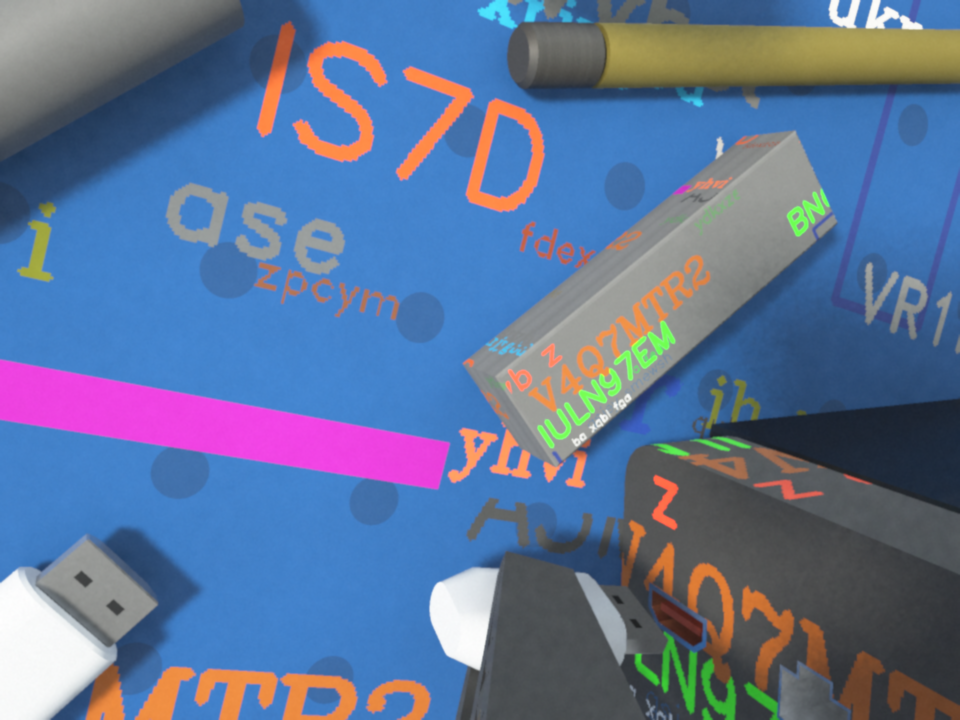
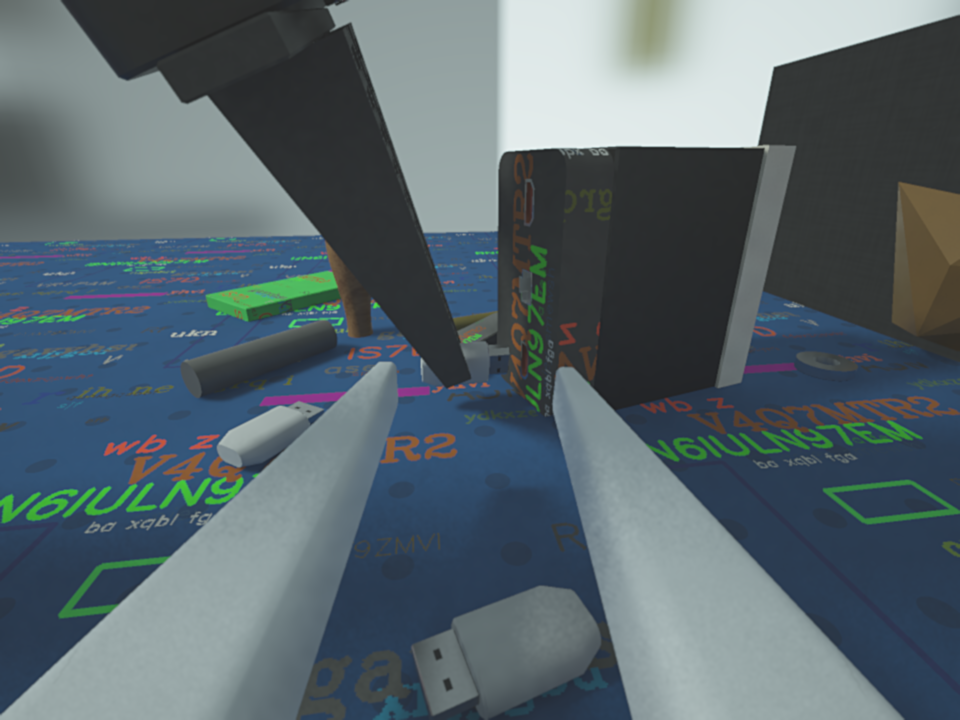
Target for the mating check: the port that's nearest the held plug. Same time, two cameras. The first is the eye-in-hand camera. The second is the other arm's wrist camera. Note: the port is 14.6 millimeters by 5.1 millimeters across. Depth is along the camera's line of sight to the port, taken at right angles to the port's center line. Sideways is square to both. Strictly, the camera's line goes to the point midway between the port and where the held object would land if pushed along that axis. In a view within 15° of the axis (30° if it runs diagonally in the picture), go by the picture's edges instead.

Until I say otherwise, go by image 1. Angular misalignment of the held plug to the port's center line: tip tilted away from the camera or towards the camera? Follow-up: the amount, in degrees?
Away, 5.9°
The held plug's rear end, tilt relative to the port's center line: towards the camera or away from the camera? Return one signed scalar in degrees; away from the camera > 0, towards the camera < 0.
-5.9
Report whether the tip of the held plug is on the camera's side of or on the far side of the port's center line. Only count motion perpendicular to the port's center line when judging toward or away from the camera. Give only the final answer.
Camera's side
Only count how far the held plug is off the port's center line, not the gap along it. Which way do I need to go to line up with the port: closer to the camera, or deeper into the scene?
Deeper into the scene.
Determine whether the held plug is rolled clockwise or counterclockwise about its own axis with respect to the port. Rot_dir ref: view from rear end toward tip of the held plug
Clockwise
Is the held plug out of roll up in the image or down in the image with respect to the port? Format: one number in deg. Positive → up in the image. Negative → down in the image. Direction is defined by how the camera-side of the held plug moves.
-14.7
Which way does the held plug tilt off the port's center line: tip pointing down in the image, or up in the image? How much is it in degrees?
Down, 10.0°
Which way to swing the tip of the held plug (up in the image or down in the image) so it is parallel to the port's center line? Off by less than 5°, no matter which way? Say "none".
Up
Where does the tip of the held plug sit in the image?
(643,623)
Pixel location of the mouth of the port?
(676,619)
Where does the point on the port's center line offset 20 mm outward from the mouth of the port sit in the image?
(573,640)
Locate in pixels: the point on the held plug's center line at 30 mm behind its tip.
(481,619)
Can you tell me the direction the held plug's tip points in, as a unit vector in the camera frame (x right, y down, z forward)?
[0.90, 0.14, 0.42]
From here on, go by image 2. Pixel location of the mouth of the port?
(524,361)
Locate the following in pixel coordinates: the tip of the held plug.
(507,360)
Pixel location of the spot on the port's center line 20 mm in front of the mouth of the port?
(481,368)
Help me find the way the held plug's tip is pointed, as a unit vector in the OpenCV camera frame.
[0.98, -0.08, 0.19]
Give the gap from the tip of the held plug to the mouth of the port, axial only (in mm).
7.3 mm
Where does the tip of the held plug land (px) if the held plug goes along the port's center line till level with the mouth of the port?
(523,357)
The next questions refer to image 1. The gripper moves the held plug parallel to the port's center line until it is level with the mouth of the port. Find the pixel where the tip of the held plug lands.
(680,615)
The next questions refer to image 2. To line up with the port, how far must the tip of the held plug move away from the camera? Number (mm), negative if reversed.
-0.6
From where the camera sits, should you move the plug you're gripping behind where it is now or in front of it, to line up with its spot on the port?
In front
